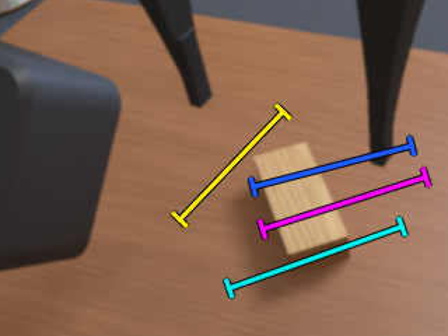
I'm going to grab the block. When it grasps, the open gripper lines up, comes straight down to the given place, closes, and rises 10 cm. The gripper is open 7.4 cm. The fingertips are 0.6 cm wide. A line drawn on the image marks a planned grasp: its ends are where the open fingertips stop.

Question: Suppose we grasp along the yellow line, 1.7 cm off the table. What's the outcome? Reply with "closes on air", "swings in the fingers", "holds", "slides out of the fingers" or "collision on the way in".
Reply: closes on air
